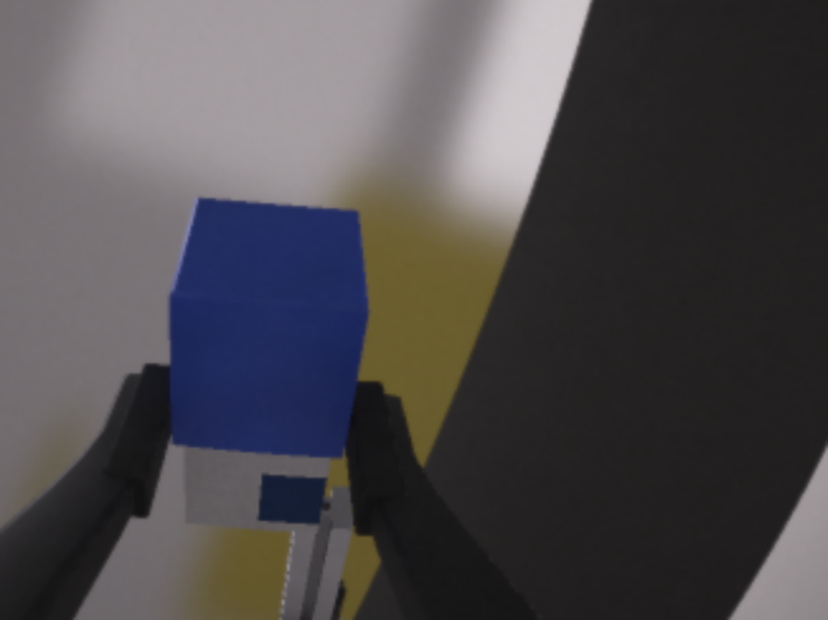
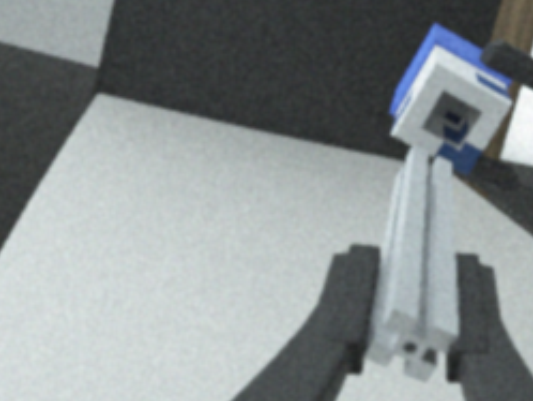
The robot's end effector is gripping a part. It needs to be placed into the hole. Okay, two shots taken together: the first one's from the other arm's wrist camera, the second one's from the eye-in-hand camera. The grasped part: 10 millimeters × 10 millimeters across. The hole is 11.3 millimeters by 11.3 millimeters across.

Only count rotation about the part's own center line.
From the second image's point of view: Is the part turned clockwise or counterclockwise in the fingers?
Clockwise
